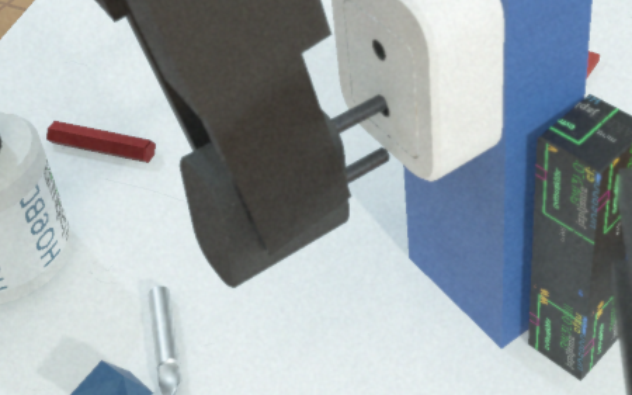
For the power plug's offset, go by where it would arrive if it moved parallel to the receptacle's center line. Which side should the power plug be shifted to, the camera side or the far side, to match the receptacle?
The camera side, 12 mm.
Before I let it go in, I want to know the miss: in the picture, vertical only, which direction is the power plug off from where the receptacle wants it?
Down
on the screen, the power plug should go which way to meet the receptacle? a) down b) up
b
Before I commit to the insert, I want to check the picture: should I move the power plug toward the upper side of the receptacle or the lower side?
Move it toward the upper side in the picture.
